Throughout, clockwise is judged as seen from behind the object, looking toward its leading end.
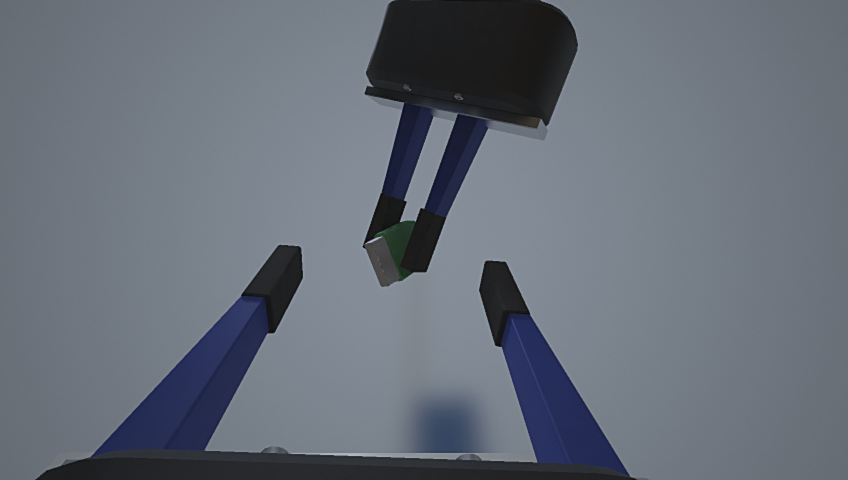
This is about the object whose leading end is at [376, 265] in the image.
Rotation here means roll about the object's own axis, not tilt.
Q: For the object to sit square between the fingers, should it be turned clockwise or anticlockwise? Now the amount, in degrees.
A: anticlockwise, 31 deg
